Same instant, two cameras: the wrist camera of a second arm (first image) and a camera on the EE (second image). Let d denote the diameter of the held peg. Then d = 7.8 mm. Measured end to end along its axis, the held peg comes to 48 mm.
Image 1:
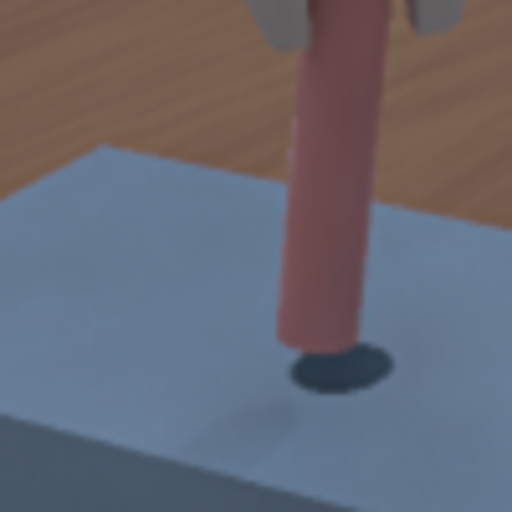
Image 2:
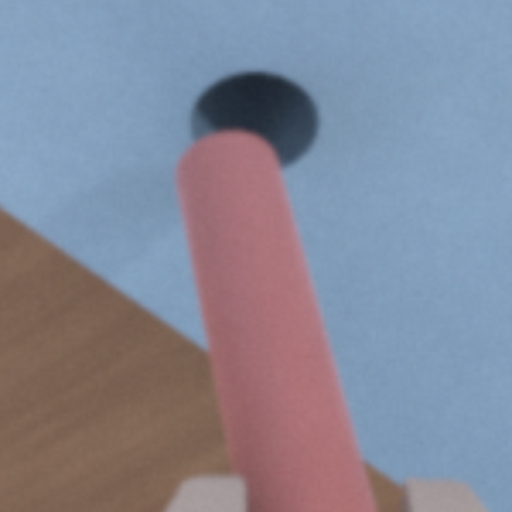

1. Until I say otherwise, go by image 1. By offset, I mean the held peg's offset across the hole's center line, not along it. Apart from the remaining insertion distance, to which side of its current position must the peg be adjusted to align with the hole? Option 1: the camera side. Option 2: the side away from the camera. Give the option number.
2
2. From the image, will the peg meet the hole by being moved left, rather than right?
No
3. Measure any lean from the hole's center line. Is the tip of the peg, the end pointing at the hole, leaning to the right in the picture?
No
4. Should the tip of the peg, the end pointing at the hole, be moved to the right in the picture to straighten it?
Yes
